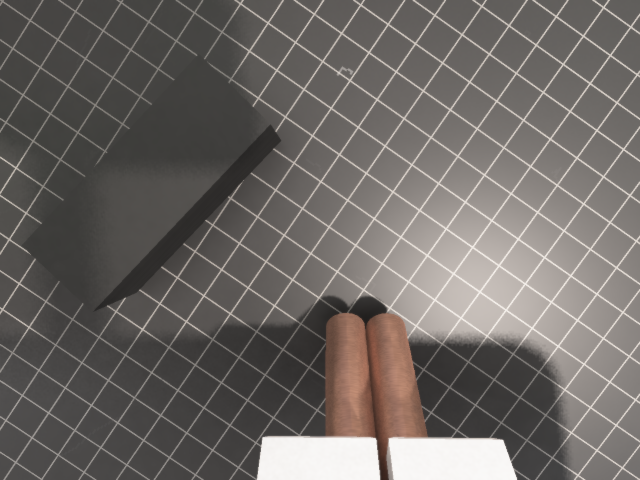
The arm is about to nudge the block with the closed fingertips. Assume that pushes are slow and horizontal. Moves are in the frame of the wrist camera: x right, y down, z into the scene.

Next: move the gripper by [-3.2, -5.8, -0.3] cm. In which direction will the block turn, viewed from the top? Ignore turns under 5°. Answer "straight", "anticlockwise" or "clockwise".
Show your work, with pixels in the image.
The push goes from [364, 337] to [238, 107].
In the image, it goes mostly up.
The center of mass is at [163, 188]. Projected to the push's height, it's at [170, 189].
The push's line passes right of the center of mass.
Pushing up, right of the center of mass, turns it counterclockwise.
Answer: anticlockwise

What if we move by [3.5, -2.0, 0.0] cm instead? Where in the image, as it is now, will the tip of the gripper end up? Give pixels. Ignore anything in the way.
[499, 260]

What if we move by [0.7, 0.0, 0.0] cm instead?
[391, 337]
